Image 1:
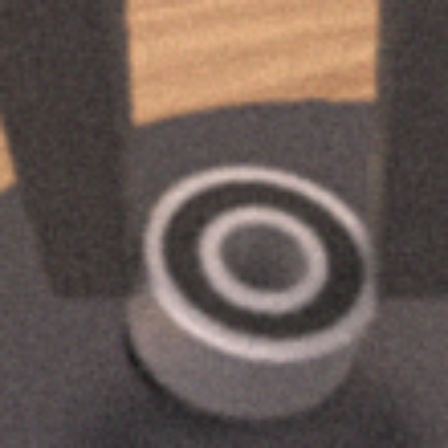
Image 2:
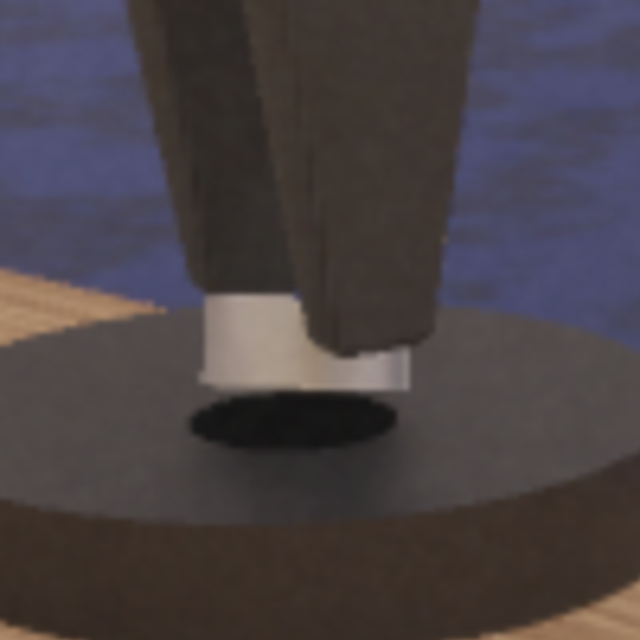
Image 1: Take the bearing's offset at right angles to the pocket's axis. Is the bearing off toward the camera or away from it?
toward
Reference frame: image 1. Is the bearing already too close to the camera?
Yes
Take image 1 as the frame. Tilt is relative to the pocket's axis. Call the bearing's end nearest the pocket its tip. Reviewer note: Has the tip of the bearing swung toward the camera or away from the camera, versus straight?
The tip has swung 11° away from the camera.
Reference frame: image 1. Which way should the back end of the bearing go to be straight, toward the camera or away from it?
Away from the camera, by 11°.
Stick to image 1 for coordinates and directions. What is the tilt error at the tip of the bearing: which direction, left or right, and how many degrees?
Left, 12°
